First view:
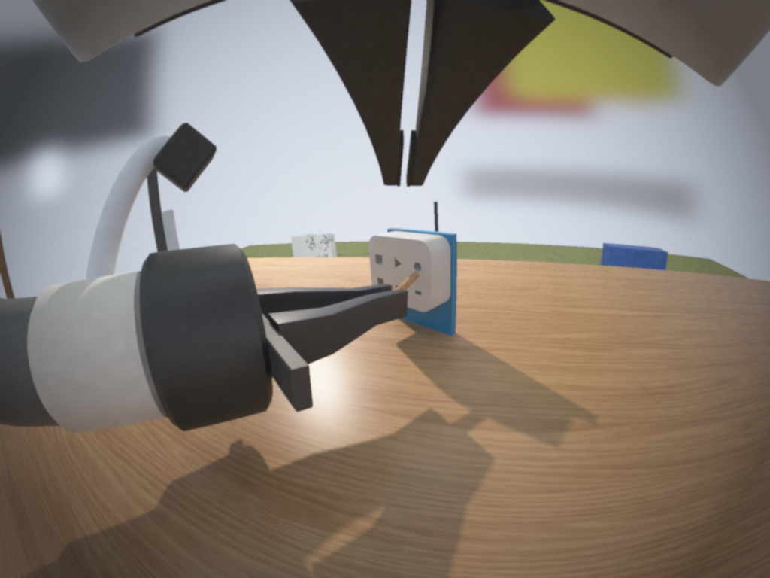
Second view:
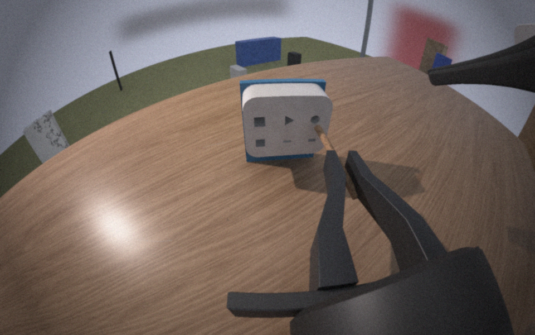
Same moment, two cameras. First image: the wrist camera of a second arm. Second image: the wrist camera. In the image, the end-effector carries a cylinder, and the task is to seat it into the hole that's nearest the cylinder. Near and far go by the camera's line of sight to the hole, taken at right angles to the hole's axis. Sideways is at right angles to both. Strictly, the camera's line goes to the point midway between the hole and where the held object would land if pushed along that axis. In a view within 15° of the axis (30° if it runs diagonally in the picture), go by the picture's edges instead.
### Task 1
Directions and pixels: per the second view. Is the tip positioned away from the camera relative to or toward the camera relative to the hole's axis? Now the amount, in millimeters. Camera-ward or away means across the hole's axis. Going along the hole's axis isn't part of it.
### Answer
Away, 4.1 mm
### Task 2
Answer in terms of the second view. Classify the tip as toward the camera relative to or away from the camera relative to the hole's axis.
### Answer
Away
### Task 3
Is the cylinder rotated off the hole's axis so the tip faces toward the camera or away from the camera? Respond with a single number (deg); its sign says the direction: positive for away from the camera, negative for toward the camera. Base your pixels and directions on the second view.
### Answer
-16.9
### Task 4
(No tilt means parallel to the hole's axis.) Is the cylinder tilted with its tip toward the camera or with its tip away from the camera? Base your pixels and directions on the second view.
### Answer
It's tilted 16.9° with its tip toward the camera.
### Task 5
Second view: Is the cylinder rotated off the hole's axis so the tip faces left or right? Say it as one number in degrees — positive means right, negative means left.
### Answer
-3.0
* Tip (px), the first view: (416, 274)
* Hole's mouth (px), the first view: (417, 267)
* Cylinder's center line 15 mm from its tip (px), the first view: (403, 286)
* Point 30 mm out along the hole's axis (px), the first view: (382, 278)
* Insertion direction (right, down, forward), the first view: [0.73, -0.27, 0.63]
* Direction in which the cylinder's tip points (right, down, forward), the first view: [0.55, -0.50, 0.67]
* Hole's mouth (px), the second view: (315, 119)
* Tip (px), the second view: (317, 127)
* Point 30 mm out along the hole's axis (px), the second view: (330, 148)
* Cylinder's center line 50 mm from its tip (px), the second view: (353, 192)
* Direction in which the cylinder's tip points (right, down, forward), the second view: [-0.30, -0.81, 0.50]
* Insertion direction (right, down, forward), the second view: [-0.11, -0.70, 0.70]
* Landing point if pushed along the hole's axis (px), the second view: (316, 124)
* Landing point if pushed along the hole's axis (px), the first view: (419, 273)
